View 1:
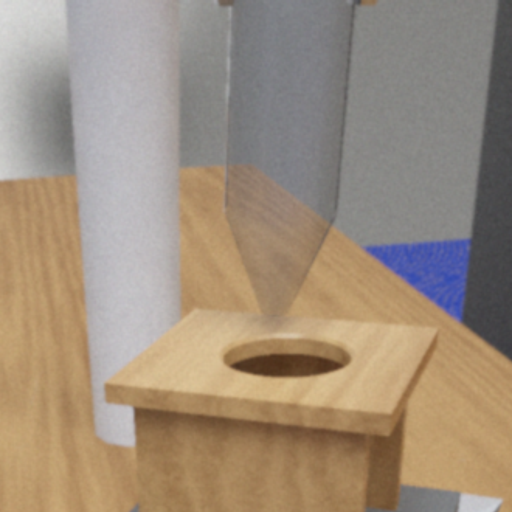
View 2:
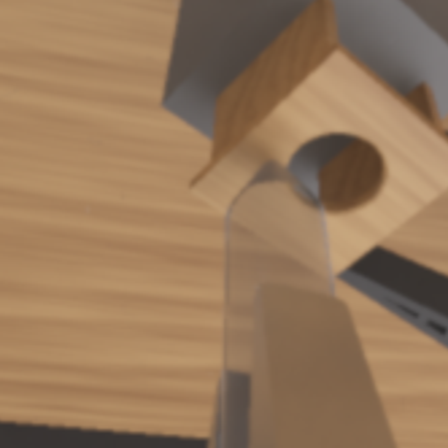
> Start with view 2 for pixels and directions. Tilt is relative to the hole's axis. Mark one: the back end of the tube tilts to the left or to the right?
right
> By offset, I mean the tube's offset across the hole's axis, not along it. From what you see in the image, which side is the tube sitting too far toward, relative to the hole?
The left
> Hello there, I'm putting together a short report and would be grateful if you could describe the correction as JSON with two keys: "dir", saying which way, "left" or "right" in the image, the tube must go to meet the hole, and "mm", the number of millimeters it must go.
{"dir": "right", "mm": 12.1}
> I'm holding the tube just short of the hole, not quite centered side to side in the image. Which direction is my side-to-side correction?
Rightward.
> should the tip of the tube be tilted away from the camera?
no
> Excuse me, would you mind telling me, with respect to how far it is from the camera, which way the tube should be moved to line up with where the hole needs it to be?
Farther from the camera
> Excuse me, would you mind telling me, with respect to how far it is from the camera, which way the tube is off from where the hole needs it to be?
Too near the camera
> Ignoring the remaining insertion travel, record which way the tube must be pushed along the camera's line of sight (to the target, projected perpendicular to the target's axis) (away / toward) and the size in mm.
Away, 4.4 mm
